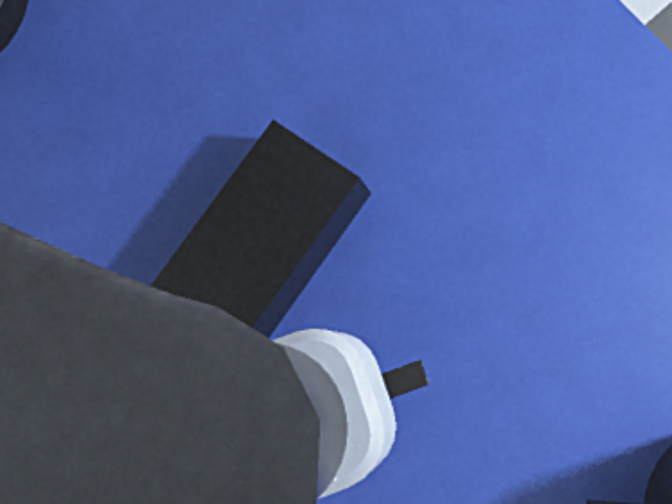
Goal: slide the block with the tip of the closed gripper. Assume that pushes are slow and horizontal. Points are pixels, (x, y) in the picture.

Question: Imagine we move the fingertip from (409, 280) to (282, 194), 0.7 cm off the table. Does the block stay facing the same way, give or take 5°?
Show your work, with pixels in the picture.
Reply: In the picture, it goes mostly left.
The center of mass is at (263, 242). Projected to the push's height, it's at (269, 245).
The push's line passes above the center of mass.
Pushing left, above the center of mass, turns it counterclockwise.
Answer: No.
